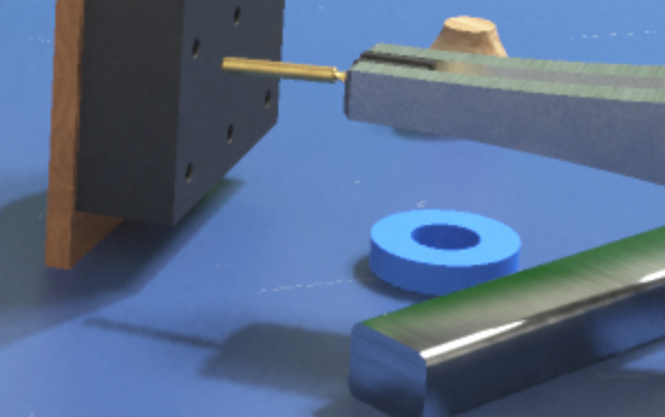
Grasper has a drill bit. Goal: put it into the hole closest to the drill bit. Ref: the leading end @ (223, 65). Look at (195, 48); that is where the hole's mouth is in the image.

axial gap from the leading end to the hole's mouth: 6.1 mm
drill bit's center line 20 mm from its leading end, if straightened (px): (317, 78)
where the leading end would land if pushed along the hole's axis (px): (195, 61)
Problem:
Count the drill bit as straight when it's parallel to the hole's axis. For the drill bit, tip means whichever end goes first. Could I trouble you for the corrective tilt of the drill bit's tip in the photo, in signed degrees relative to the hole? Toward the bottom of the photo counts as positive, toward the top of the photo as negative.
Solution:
-2.5°
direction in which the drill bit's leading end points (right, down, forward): [-0.97, -0.06, 0.24]
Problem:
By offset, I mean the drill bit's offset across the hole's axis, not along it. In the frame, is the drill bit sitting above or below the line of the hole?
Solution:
Below
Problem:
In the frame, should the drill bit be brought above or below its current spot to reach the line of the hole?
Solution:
Above
